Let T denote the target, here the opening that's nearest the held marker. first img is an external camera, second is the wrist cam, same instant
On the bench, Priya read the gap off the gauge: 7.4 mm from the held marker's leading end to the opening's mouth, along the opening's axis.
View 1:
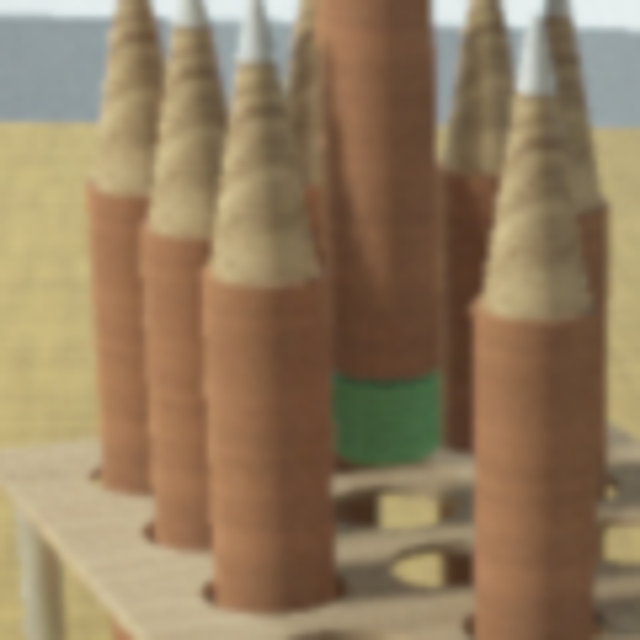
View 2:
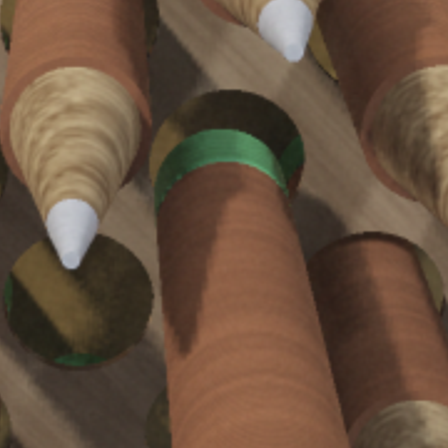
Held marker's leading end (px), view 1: [385, 451]
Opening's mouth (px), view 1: [390, 506]
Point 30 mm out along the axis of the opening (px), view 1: [386, 268]
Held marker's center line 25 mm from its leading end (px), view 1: [381, 250]
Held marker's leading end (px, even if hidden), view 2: [218, 188]
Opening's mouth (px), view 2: [227, 164]
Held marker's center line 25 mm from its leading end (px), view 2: [233, 280]
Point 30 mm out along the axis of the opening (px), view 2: [245, 271]
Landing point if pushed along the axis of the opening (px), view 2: [215, 164]
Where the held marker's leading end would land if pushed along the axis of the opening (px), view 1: [386, 509]
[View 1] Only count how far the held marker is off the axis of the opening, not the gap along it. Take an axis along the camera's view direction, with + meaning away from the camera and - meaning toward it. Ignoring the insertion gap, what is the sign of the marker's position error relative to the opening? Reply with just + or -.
-
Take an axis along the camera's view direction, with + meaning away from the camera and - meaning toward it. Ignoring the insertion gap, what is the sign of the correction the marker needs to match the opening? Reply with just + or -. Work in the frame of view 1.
+
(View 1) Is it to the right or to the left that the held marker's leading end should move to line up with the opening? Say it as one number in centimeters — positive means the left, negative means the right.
-0.06
